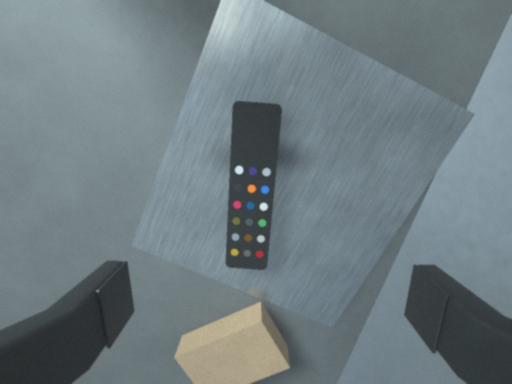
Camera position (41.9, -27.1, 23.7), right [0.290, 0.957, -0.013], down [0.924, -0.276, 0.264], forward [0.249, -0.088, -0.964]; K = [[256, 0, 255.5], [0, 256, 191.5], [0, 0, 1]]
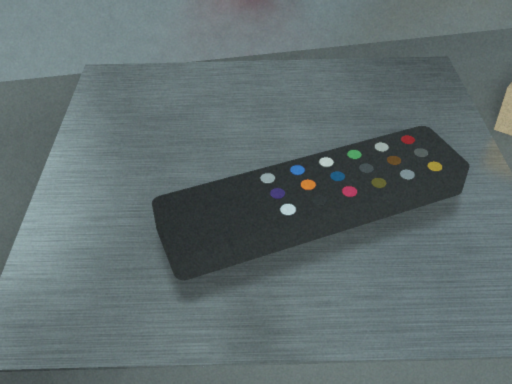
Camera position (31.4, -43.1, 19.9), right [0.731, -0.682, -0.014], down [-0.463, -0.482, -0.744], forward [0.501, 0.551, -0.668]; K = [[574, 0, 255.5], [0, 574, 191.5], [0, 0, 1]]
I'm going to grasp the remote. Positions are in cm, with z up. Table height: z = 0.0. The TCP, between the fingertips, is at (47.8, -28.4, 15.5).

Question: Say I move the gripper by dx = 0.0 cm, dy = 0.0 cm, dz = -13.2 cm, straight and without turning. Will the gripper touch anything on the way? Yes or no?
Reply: No

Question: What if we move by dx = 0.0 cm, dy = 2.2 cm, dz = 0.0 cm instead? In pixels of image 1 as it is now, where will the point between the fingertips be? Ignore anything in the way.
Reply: (326, 274)

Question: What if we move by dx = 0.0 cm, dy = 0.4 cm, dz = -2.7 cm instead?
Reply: (275, 250)

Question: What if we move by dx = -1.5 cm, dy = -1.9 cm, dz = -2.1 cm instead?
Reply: (216, 241)

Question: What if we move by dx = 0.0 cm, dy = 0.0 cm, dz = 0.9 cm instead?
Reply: (270, 305)
